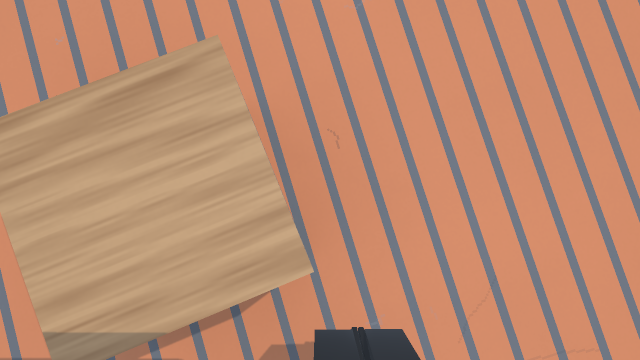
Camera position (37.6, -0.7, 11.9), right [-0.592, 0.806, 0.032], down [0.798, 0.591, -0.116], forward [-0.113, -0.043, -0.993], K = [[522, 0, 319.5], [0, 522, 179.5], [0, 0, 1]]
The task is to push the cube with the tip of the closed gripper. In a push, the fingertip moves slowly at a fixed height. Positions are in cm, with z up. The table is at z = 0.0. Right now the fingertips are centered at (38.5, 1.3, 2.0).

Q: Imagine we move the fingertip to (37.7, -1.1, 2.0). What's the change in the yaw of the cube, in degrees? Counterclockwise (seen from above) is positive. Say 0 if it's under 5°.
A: 14
